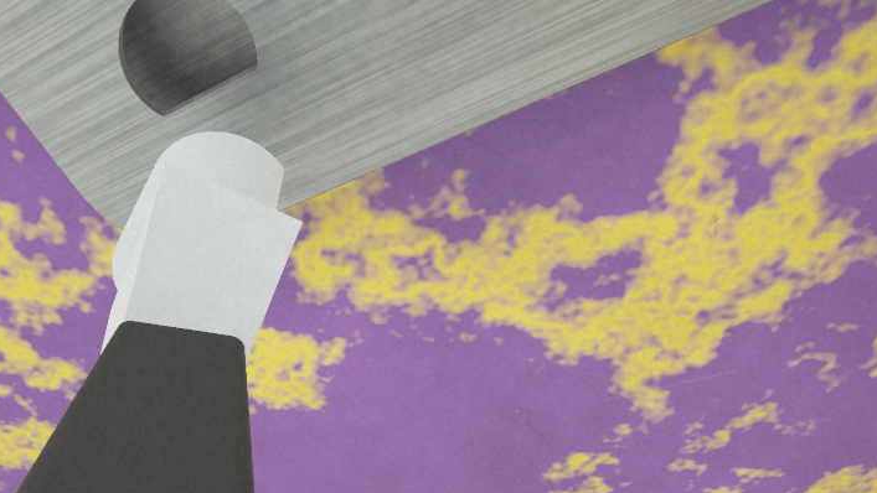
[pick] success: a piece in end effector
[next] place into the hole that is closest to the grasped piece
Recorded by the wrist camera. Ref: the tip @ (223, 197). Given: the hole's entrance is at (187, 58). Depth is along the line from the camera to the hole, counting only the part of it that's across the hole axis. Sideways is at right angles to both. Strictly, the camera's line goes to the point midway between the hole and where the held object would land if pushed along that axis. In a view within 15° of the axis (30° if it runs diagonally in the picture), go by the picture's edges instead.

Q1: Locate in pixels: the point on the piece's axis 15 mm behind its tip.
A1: (204, 256)
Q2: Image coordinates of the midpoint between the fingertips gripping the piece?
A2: (173, 437)
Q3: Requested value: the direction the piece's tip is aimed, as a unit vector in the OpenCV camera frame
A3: [0.08, -0.68, 0.73]
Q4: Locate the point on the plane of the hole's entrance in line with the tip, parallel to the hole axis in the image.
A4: (239, 139)
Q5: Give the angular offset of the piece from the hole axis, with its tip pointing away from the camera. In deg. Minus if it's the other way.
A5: -1
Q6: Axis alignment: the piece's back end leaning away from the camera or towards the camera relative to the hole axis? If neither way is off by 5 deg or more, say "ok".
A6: ok
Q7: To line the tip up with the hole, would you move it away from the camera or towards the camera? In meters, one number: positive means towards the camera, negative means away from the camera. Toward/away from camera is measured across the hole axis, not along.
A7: 0.0090
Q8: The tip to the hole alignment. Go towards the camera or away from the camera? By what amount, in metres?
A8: 0.0090 m towards
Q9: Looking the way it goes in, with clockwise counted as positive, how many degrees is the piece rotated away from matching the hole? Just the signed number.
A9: -38
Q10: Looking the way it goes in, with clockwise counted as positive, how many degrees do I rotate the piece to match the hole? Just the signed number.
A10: +38
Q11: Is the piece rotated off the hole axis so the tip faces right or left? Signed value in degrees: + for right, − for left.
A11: 1
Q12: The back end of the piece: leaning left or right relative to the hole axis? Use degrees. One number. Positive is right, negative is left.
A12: -1
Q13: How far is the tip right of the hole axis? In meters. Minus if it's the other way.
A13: 0.0118
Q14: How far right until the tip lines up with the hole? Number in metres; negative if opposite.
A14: -0.0118
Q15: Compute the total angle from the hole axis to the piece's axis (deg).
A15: 2
